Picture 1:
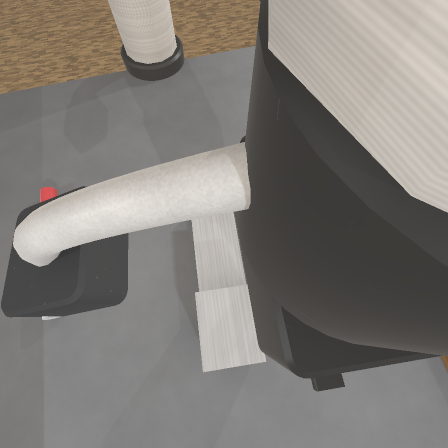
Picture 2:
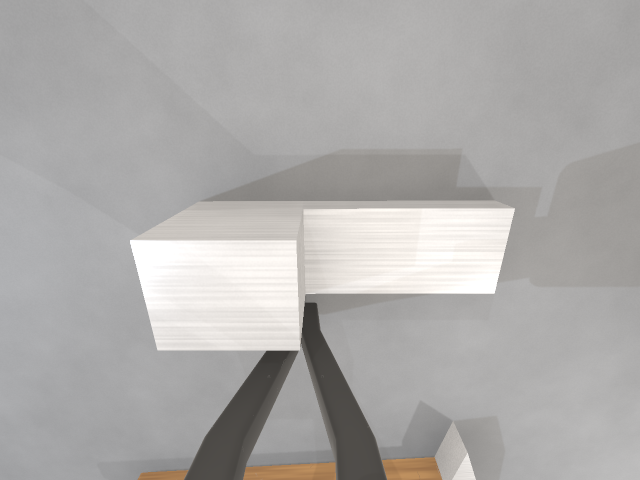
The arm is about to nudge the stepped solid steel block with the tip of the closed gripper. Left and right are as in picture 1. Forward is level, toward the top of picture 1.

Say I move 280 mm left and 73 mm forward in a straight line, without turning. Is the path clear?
No.
